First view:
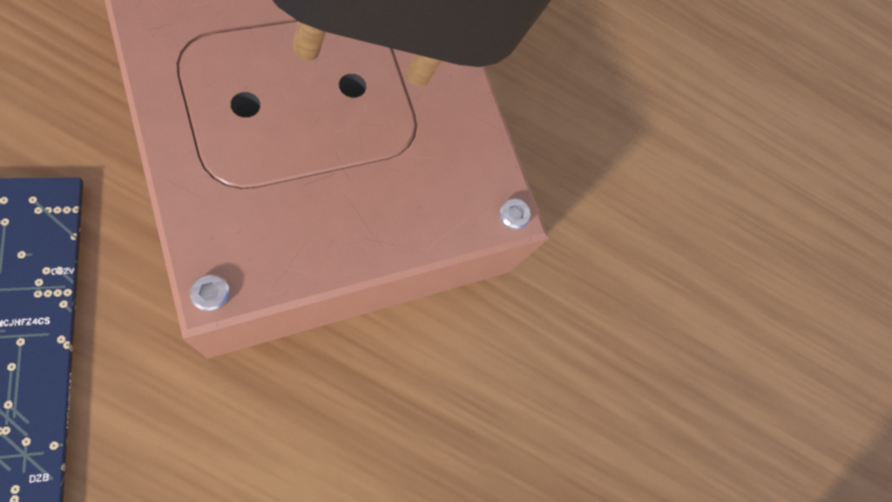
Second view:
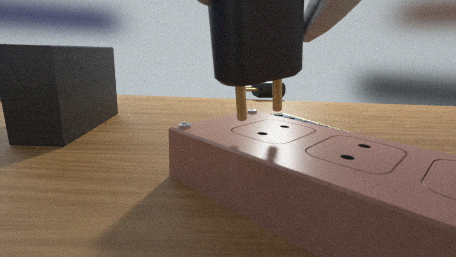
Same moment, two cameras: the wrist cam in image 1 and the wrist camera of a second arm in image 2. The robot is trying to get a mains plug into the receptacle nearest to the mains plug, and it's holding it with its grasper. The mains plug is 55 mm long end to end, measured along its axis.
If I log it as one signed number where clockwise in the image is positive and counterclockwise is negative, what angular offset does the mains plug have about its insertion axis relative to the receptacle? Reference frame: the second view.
20°
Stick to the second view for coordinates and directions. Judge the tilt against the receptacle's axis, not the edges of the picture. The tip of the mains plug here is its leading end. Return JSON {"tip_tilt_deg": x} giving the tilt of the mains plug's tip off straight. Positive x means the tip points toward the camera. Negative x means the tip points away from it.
{"tip_tilt_deg": -8}
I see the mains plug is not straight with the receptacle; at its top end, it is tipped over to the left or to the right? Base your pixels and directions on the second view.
It is tipped to the left.
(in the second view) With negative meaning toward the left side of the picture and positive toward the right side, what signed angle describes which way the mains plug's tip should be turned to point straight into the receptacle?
-5°
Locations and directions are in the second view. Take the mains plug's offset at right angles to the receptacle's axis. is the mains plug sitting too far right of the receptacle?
no
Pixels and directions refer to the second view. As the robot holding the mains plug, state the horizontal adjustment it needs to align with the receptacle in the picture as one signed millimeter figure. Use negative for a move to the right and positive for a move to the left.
-7.0 mm
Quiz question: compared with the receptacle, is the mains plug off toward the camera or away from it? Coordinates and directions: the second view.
Toward it
